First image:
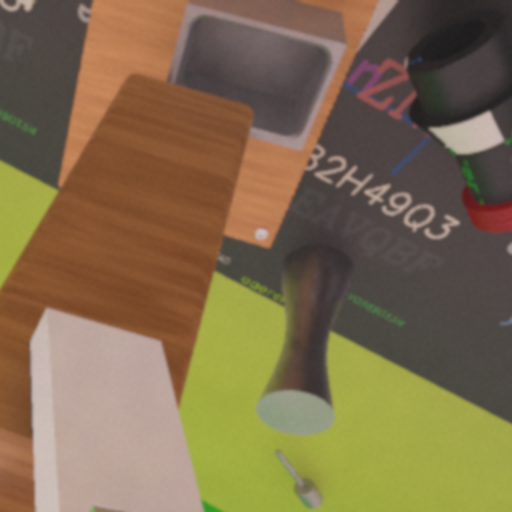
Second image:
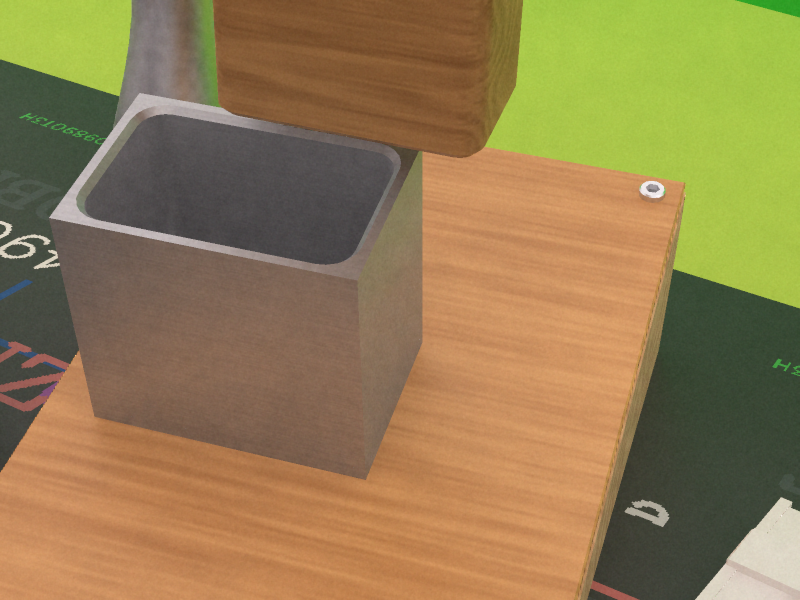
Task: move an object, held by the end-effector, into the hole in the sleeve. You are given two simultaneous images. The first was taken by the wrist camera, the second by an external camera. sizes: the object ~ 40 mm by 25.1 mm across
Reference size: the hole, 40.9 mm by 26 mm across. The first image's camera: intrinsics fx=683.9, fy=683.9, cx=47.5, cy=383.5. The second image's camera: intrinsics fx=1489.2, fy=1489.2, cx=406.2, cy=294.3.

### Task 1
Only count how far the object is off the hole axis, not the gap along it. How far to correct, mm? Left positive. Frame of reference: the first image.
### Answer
-14.1 mm
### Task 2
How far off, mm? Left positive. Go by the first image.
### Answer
14.1 mm
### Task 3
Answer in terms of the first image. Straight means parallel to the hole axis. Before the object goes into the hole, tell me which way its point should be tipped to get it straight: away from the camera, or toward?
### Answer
Away
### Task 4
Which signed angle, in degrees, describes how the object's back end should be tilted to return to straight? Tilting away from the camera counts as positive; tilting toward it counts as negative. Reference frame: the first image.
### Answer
-6°
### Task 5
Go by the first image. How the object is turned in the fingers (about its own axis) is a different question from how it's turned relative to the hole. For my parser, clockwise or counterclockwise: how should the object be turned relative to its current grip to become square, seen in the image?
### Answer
clockwise
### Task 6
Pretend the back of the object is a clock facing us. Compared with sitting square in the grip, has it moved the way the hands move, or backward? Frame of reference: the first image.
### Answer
It has moved backward, 11°.
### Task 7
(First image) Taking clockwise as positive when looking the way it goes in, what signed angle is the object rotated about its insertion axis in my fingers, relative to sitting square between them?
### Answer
-11°
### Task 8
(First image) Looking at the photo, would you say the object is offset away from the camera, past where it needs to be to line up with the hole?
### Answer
Yes
